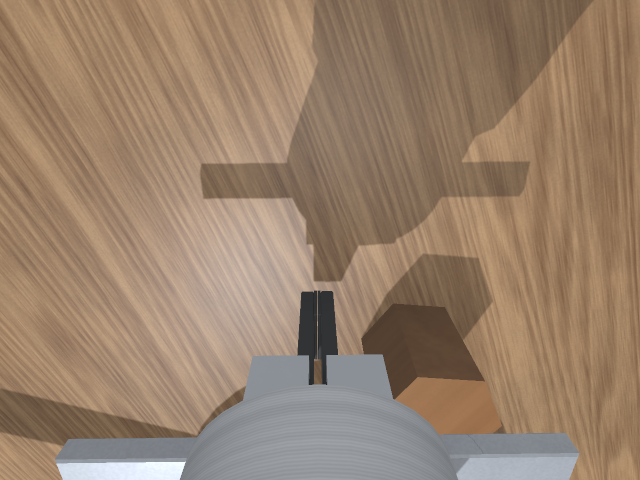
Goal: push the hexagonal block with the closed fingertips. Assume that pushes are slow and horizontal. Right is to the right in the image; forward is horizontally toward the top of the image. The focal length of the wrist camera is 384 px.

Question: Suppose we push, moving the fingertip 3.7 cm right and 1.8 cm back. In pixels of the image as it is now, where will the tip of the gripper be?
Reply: (413, 351)

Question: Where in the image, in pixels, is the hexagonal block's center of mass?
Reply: (422, 376)

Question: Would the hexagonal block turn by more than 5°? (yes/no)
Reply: yes

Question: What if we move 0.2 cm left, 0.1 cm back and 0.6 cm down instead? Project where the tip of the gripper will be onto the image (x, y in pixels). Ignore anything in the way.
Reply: (312, 305)

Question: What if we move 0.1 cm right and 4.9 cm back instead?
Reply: (319, 409)

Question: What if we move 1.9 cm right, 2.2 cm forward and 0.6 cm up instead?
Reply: (375, 265)

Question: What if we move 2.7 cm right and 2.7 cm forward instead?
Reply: (395, 244)

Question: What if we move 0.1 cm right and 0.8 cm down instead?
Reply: (318, 299)

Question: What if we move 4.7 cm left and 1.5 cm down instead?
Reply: (200, 290)
